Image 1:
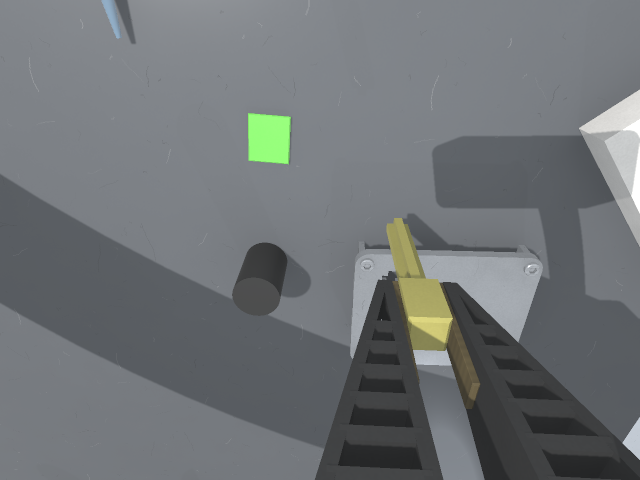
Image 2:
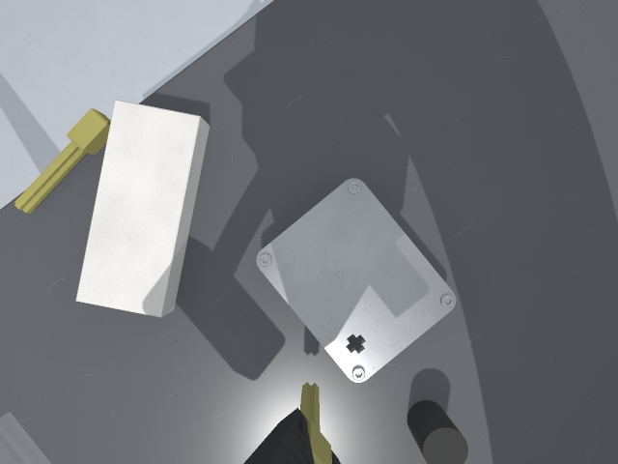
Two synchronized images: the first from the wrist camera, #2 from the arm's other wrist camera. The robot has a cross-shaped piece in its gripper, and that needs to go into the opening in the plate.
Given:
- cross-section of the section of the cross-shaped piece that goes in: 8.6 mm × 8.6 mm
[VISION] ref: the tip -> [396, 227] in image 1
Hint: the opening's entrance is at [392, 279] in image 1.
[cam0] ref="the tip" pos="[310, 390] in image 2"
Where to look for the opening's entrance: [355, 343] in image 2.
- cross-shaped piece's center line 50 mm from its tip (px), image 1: [417, 299]
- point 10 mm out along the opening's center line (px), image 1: [394, 292]
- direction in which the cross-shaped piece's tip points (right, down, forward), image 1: [0.04, -0.48, 0.87]
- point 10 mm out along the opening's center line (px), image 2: [358, 349]
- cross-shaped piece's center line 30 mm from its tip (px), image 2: [309, 420]
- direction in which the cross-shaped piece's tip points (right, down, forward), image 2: [0.02, -0.01, 1.00]
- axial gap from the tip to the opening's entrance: 6.4 mm
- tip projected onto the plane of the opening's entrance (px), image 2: [310, 385]
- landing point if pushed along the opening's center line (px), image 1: [394, 220]

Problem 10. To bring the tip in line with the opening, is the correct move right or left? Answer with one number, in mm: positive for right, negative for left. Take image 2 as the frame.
27.0

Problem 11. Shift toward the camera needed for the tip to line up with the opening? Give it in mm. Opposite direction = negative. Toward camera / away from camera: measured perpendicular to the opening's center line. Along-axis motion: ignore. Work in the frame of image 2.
17.0

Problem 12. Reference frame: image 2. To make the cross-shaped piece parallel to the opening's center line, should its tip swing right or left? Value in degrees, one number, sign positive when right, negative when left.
-1

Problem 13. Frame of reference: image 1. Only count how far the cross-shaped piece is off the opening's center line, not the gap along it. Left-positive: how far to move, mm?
7.1 mm

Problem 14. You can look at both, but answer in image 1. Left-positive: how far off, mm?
-7.1 mm
